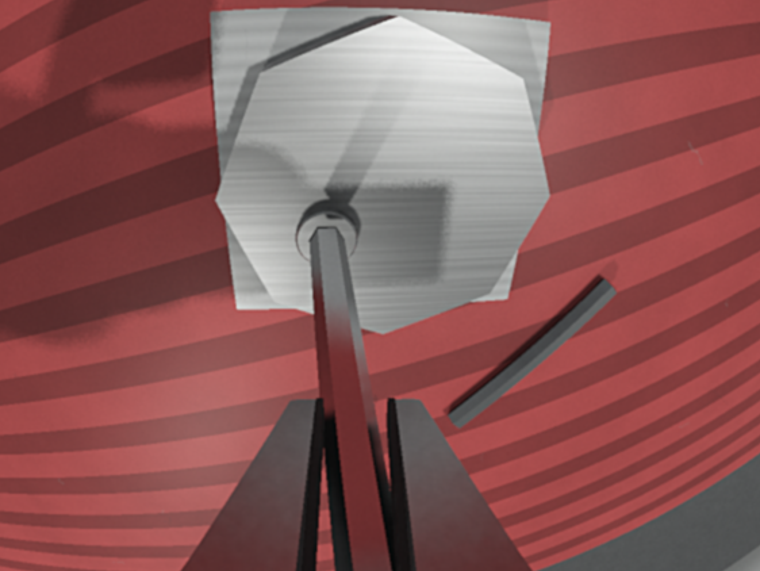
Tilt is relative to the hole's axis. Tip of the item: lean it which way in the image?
Right
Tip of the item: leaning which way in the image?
Left
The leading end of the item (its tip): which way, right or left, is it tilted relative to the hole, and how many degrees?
Left, 2.1°
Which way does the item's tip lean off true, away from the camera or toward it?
Toward
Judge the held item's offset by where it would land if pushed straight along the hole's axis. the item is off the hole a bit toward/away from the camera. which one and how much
toward, 3.1 mm
